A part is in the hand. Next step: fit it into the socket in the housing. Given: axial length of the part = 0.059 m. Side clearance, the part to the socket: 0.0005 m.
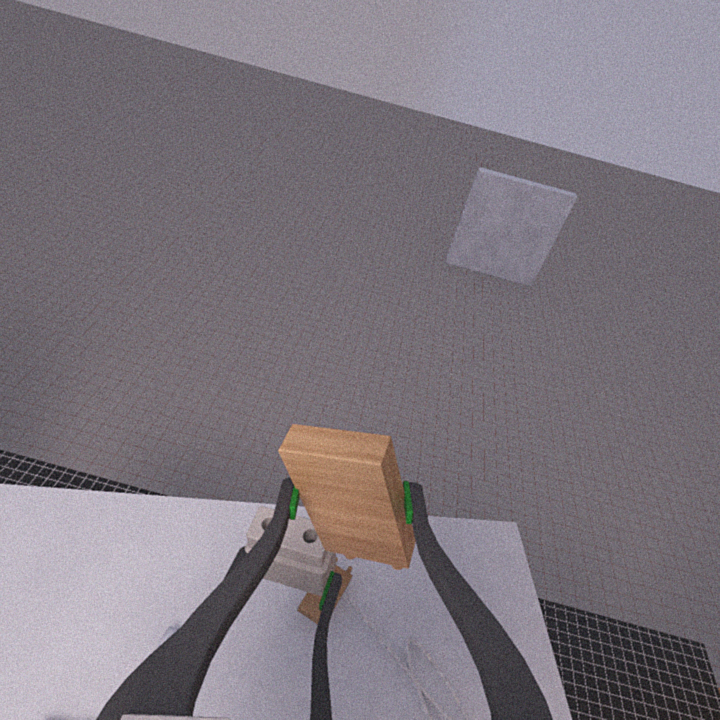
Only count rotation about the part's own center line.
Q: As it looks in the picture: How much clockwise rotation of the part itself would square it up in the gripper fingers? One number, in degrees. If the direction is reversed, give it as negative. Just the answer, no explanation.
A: -17

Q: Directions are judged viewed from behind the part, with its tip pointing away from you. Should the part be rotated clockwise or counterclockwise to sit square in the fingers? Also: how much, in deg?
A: Counterclockwise, 17 degrees

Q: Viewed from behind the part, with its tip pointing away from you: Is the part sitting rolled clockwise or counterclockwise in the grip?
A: Clockwise

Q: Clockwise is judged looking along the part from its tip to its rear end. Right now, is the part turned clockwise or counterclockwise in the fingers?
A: Counterclockwise
